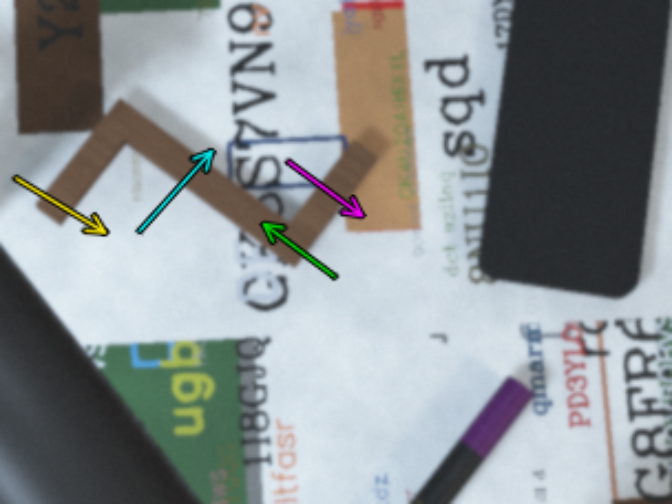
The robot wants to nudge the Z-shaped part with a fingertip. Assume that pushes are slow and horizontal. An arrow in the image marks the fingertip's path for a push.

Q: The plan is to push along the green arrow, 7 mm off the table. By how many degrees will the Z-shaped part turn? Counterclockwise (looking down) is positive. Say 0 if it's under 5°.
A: 0
